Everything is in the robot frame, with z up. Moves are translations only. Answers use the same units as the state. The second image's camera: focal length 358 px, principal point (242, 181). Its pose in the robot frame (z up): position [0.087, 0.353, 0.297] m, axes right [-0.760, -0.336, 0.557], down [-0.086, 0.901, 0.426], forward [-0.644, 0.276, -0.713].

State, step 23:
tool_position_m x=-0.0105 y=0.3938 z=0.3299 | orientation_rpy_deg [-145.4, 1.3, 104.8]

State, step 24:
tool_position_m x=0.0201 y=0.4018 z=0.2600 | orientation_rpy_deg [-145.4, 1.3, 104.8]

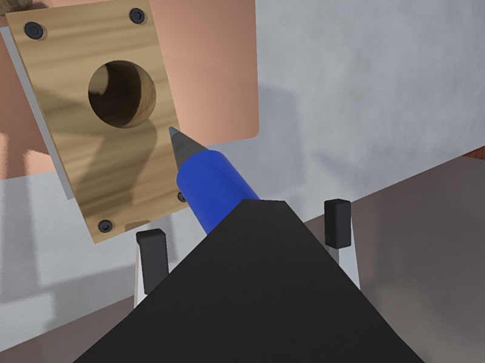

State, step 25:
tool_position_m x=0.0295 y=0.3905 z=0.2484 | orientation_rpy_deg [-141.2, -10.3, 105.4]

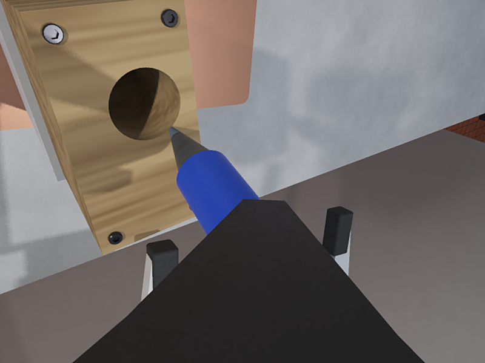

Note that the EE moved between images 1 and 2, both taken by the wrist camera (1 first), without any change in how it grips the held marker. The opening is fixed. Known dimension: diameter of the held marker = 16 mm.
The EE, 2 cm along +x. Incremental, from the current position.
x=0.0200 y=0.0000 z=0.0000
